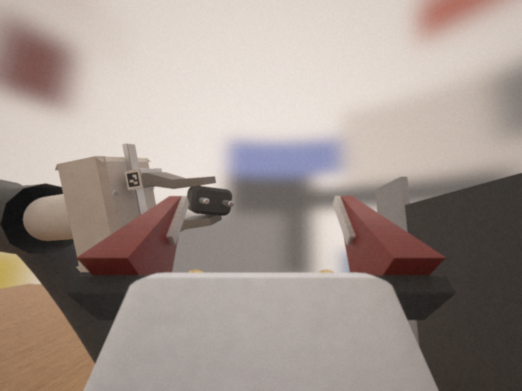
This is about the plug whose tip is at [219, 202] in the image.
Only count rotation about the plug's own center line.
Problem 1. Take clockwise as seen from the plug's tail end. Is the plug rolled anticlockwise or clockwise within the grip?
Anticlockwise

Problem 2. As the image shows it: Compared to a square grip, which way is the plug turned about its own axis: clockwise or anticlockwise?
Clockwise
